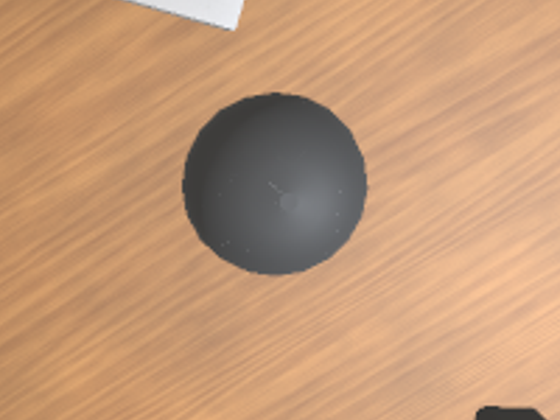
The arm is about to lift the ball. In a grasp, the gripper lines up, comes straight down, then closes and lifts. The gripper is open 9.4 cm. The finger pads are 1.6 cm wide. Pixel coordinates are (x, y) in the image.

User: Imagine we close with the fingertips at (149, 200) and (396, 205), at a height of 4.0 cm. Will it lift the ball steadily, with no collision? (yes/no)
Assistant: yes
